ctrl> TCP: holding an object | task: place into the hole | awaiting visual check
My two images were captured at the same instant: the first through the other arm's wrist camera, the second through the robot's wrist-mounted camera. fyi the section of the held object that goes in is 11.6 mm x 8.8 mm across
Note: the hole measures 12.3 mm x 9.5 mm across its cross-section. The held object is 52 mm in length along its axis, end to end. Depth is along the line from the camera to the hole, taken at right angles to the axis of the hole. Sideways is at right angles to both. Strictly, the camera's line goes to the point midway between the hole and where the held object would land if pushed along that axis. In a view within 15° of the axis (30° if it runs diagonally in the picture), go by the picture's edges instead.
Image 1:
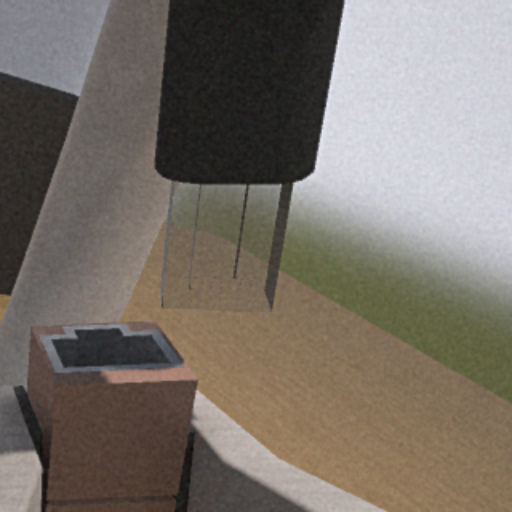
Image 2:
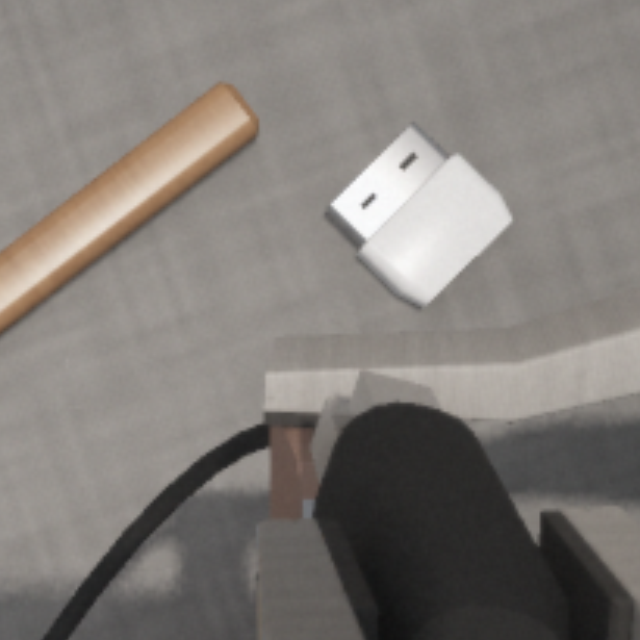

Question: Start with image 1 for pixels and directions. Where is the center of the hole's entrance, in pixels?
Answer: (108, 351)
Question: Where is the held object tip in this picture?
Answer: (213, 301)
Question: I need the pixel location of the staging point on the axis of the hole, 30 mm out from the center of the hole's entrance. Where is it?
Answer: (139, 87)
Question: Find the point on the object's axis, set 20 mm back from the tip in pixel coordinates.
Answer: (237, 124)
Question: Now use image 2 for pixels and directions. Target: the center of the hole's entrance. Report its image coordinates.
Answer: (374, 534)
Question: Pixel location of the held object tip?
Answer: (375, 435)
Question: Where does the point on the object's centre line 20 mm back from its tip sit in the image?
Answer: (404, 512)
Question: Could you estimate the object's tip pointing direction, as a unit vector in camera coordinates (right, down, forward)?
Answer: [0.09, -0.38, 0.92]
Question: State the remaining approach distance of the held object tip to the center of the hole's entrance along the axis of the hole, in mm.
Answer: 5.4 mm
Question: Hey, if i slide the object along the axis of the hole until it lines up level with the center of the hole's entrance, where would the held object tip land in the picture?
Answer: (365, 419)
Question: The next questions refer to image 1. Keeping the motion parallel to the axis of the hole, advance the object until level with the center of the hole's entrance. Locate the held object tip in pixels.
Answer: (205, 342)
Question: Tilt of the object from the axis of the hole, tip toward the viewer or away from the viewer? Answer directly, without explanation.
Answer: toward
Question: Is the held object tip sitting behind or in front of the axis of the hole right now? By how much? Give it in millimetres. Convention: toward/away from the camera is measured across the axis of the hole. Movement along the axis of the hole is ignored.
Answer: 5.4 mm behind
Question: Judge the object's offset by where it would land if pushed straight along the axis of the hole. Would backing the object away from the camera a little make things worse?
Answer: Yes
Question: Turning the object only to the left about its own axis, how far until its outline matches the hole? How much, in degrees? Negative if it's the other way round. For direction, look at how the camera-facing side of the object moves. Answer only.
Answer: -17
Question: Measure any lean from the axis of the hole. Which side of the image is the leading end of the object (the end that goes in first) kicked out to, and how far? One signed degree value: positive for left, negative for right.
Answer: -2°
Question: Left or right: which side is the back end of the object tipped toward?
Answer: Left
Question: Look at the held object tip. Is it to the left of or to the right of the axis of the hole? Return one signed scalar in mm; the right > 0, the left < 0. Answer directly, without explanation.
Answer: 10.7
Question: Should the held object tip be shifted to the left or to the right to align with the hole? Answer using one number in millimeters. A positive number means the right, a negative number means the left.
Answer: -10.7
